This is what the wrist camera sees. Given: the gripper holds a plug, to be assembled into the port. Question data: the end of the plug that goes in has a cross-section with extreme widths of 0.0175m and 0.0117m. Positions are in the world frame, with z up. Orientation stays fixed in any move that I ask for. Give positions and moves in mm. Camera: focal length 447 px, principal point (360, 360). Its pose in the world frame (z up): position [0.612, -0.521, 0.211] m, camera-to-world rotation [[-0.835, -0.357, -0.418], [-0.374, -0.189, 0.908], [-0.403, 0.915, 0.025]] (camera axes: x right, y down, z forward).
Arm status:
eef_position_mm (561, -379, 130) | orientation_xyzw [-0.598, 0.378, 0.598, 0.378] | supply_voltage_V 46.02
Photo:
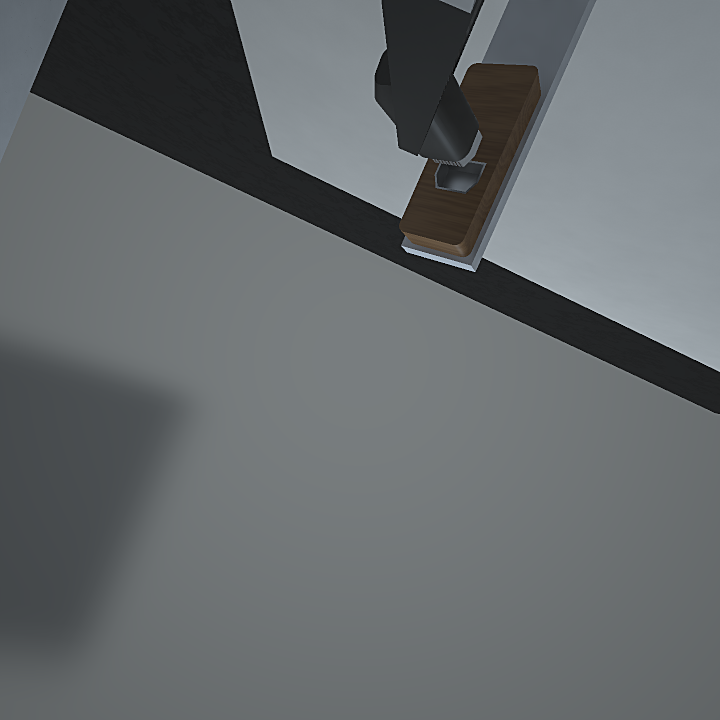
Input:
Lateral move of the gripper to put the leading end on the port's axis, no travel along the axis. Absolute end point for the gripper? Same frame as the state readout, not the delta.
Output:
(562, -378, 134)
